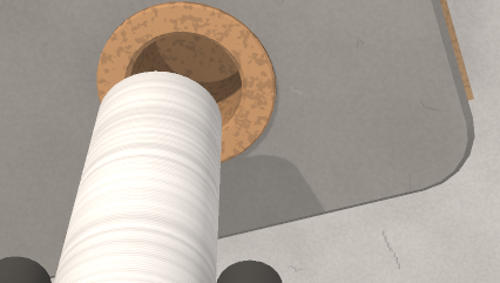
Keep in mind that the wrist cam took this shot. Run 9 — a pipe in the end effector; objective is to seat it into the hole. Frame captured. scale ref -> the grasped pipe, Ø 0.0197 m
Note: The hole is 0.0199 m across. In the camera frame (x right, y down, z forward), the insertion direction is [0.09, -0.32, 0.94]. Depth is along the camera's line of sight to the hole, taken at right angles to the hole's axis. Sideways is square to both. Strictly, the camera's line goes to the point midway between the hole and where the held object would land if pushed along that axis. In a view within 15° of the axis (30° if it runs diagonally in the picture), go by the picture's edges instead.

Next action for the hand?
Tilt the pipe's back end 8° left and 7° closer to the camera, pivoting on its tip. Move the pipe 1.9 mm right. Then push it straight in.
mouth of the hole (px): [185, 89]
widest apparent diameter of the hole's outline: 114 px
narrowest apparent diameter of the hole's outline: 101 px
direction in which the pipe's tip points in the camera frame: [0.00, -0.47, 0.88]

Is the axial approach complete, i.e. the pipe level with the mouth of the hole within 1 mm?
no
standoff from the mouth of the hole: 14.3 mm
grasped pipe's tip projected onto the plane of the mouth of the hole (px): [175, 83]
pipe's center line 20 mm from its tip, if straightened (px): [132, 193]
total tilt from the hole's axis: 11°
